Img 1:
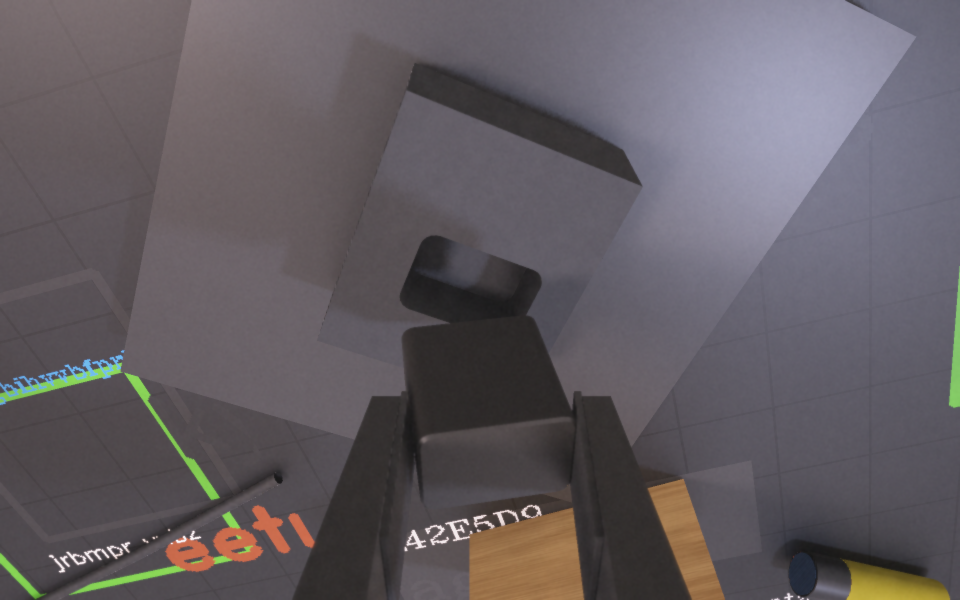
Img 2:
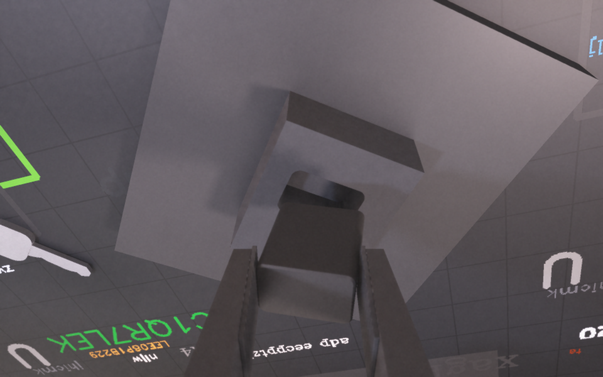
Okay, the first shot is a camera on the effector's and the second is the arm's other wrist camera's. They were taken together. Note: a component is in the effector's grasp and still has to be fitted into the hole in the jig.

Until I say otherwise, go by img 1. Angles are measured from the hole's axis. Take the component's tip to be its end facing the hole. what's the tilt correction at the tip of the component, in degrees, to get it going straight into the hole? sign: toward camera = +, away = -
-3.3°

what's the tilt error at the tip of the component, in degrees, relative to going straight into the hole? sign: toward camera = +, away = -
+3.3°

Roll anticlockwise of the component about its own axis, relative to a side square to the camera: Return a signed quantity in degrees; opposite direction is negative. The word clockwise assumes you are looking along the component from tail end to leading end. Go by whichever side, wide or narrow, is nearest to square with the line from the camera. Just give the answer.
-10.7

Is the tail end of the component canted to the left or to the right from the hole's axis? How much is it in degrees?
right, 9.6°

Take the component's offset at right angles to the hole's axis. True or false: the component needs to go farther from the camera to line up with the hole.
False

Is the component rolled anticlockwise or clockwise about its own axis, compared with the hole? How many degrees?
anticlockwise, 22.9°

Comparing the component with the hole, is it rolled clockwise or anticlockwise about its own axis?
anticlockwise
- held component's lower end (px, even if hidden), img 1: (469, 355)
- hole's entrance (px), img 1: (470, 289)
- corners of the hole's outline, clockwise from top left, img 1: (425, 230), (547, 275), (511, 343), (395, 304)
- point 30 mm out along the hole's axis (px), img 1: (470, 384)
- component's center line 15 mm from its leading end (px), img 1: (484, 413)
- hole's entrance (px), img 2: (320, 201)
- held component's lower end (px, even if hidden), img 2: (321, 228)
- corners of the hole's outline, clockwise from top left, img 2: (294, 168), (368, 194), (344, 231), (274, 208)
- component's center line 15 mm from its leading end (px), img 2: (312, 263)
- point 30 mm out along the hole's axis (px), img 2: (321, 271)
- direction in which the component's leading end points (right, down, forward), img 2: [0.19, -0.54, 0.82]
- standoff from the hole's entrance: 16.9 mm
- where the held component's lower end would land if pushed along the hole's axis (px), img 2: (321, 192)
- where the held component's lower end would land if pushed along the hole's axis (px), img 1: (469, 306)
